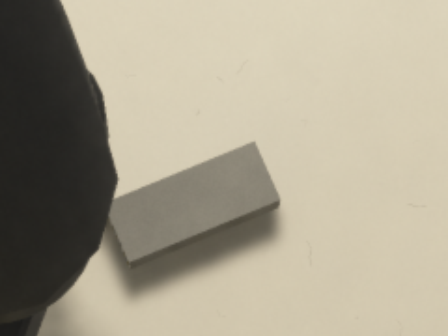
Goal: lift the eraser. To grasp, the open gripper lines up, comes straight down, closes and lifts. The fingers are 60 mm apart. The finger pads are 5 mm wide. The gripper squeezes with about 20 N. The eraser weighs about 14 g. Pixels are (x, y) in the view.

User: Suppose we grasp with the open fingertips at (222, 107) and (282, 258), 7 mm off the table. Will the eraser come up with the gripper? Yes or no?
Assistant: Yes
